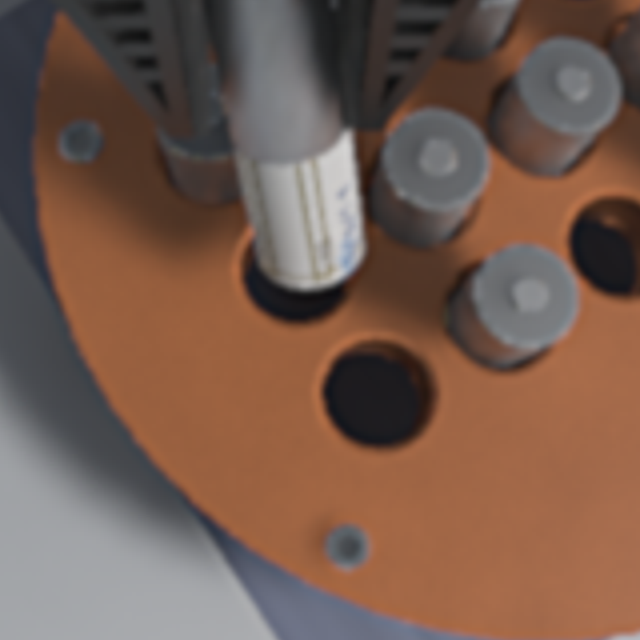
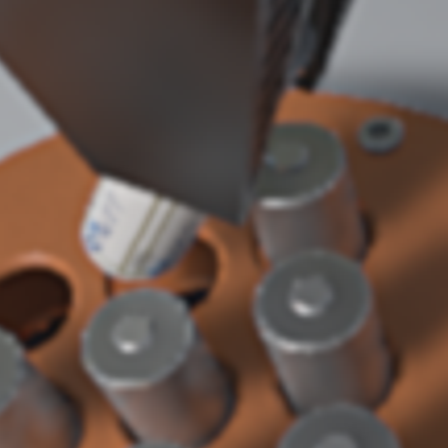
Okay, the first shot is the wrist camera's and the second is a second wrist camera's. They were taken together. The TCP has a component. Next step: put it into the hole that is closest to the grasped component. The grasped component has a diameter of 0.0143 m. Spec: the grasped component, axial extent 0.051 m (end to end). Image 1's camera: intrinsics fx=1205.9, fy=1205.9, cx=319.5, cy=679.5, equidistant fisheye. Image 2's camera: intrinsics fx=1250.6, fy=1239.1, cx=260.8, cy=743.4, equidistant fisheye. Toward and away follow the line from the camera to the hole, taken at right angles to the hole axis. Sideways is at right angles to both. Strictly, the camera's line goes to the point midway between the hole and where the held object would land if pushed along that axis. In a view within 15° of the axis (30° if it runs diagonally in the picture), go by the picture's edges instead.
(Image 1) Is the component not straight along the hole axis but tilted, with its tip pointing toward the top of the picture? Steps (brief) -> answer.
Tip at [310, 249]
30 mm back along its center line: [283, 87]
If it were straight, that would be at [316, 197]
The difference has a component of 119.9 px toward the top of the picture
At about 8.06 px/mm, that's 119.9 / 8.06 = 14.9 mm
Its tail end leans asin(14.9 / 30) = 30° that way, so its tip points toward the bottom of the picture
Final answer: No
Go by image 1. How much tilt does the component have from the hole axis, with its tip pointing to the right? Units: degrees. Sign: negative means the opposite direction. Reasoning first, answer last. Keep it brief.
Tip at [310, 249]
30 mm back along its center line: [283, 87]
If it were straight, that would be at [316, 197]
The difference has a component of 33.4 px to the left
At about 8.71 px/mm, that's 33.4 / 8.71 = 3.8 mm
Its tail end leans asin(3.8 / 30) = 7° that way, so its tip points to the right
Final answer: 7
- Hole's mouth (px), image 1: [295, 268]
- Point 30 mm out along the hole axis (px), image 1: [298, 224]
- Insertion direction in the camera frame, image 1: [-0.03, -0.15, 0.99]
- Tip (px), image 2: [134, 235]
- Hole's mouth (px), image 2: [163, 270]
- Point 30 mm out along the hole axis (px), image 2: [98, 150]
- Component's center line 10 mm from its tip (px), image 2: [152, 201]
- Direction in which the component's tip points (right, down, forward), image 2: [-0.32, 0.07, 0.95]
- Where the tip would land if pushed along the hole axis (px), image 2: [159, 281]
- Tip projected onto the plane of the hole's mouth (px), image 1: [308, 266]
